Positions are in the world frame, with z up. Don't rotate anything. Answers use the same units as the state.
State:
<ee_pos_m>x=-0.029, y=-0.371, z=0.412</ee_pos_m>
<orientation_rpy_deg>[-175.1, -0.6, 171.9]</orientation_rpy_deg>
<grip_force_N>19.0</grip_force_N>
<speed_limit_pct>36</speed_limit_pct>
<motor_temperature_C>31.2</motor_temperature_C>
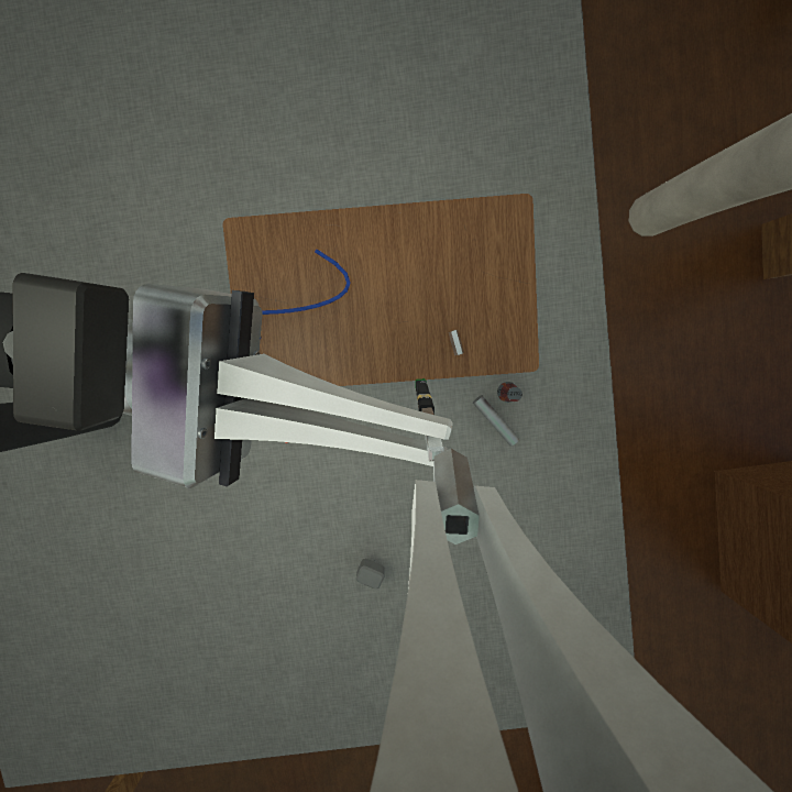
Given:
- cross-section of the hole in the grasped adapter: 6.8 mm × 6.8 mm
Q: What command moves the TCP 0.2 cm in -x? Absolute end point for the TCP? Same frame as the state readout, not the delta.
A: x=-0.031, y=-0.371, z=0.412

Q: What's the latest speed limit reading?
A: 36%
